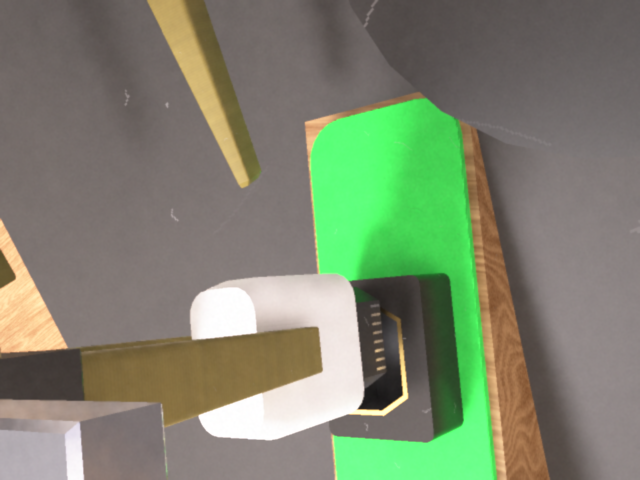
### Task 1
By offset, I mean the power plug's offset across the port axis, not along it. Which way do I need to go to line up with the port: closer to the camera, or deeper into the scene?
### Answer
Closer to the camera.

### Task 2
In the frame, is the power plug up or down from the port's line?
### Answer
It's up from the line in the frame.

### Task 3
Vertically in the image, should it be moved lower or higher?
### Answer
Lower
